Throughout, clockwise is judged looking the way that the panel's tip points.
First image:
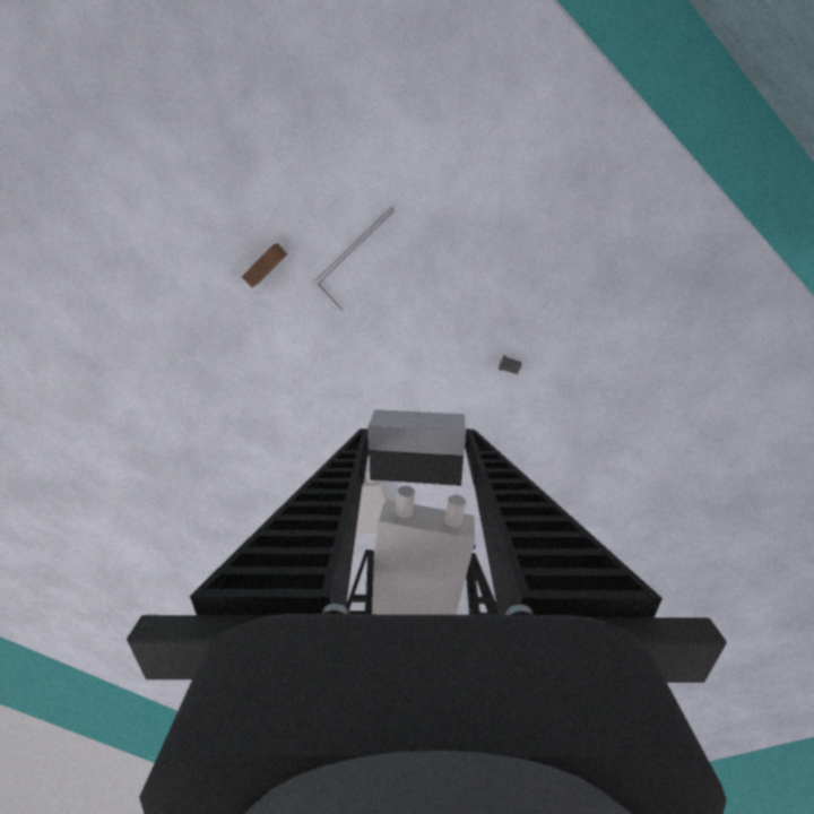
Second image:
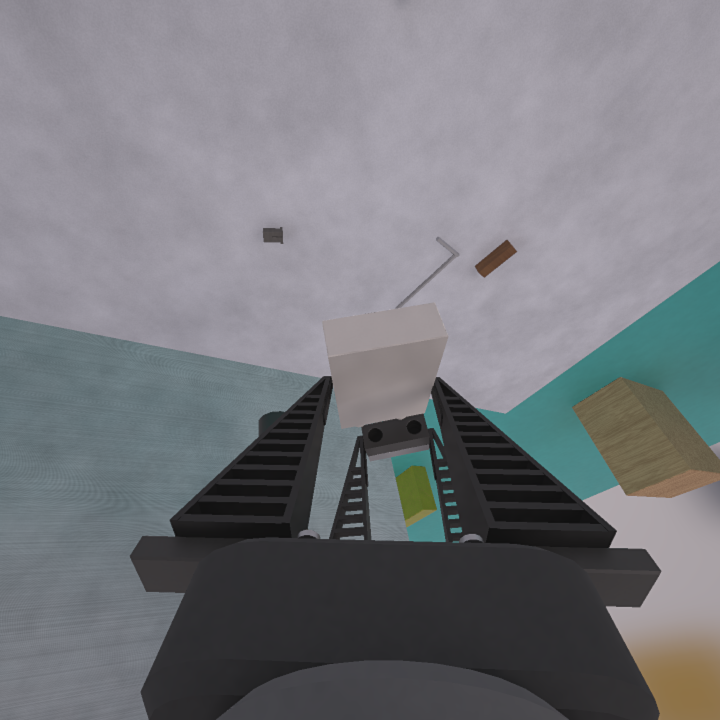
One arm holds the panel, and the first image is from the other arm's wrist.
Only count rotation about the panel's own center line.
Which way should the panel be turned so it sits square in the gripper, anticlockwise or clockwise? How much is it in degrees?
12° clockwise
